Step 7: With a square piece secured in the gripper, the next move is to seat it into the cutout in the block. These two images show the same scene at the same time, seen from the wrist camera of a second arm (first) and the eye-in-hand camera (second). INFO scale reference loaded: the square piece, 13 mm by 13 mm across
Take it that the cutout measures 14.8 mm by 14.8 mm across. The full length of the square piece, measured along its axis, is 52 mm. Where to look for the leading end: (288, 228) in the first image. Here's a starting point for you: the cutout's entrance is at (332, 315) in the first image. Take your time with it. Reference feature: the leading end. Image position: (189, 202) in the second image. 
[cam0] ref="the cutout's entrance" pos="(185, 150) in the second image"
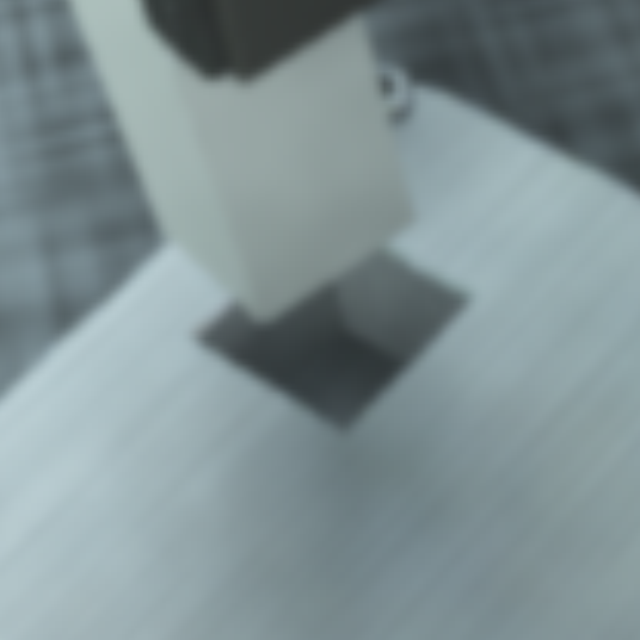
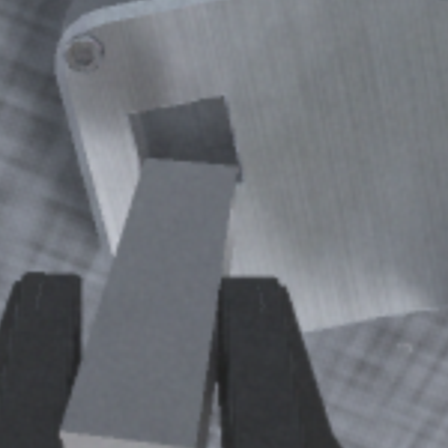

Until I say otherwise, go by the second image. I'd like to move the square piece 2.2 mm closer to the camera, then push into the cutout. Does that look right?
No. Tilt the square piece's rear end 8° right, pivoting on its leading end. Twist it 13° counterclockwise, as seen from its rear end. Then make that move, and push it straight in.
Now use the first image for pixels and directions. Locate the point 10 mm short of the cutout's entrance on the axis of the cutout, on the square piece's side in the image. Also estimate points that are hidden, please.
(313, 222)
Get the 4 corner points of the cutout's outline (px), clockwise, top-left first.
(193, 334), (322, 212), (471, 296), (343, 426)
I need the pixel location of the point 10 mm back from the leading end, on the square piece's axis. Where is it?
(250, 115)
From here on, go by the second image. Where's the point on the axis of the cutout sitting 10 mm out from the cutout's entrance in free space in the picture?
(186, 183)
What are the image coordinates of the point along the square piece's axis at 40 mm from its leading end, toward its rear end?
(145, 406)
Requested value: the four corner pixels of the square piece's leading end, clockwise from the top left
(144, 157), (237, 166), (233, 246), (144, 237)
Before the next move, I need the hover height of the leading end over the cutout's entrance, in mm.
11.3 mm
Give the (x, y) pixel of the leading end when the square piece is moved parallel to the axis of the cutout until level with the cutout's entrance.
(188, 163)
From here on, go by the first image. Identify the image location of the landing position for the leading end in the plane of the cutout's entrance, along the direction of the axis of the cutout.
(311, 334)
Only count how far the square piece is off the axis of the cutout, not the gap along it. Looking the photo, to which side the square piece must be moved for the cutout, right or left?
Right
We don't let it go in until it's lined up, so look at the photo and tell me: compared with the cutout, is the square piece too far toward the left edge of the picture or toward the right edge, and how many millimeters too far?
Toward the left edge, 1.8 mm
